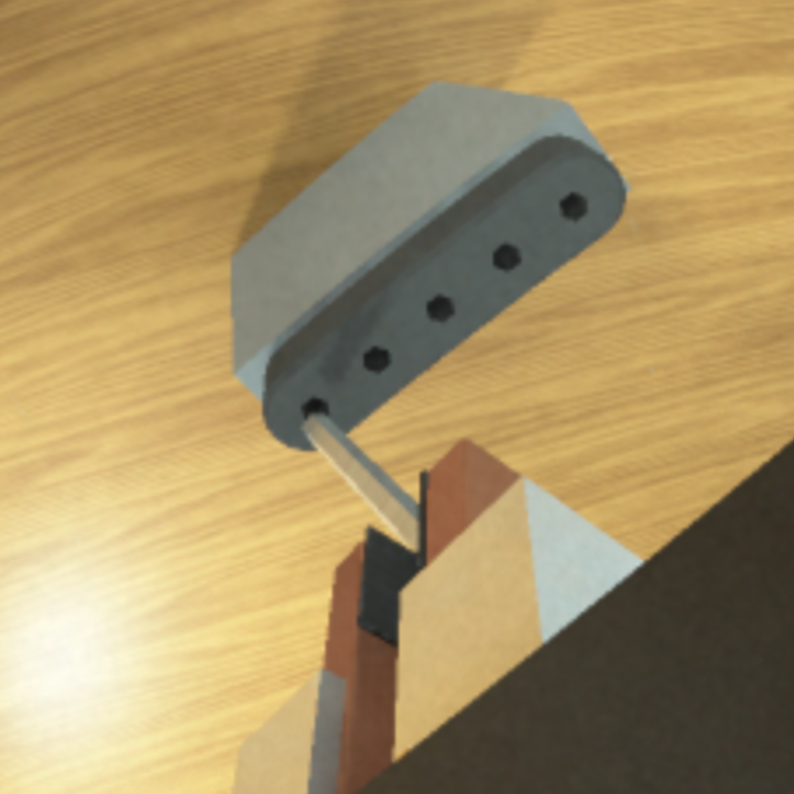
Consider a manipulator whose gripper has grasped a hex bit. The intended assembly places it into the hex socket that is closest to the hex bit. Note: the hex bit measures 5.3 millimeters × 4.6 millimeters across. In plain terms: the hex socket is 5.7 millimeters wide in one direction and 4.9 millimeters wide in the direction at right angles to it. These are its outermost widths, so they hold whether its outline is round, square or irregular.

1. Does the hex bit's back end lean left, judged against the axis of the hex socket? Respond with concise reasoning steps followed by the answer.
Leading end at (316, 426)
50 mm back along its center line: (408, 520)
If it were straight, that would be at (322, 591)
The difference has a component of 87.7 px right
At about 7.38 px/mm, that's 87.7 / 7.38 = 11.9 mm
Its back end leans asin(11.9 / 50) = 14° that way, so its leading end points left
So: no
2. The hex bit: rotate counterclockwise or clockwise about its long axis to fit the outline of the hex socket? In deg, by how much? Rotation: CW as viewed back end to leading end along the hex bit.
Hard to tell from this view: probably between 17° clockwise and 16° counterclockwise. I'd look again from closer, or from another side.
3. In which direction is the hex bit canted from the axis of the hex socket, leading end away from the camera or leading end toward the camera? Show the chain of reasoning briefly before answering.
Leading end at (316, 426)
50 mm back along its center line: (408, 520)
If it were straight, that would be at (322, 591)
The difference has a component of 57.0 px toward the camera
At about 6.09 px/mm, that's 57.0 / 6.09 = 9.4 mm
Its back end leans asin(9.4 / 50) = 11° that way, so its leading end points away from the camera
So: away
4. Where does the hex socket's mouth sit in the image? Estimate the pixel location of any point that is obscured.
(315, 410)
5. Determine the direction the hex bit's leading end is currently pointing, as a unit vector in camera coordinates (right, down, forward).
[-0.40, -0.41, 0.82]
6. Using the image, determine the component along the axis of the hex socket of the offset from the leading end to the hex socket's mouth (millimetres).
6.9 mm
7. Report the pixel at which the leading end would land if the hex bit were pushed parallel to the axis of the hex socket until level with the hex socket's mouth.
(315, 410)
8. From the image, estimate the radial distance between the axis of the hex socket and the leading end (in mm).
0.0 mm
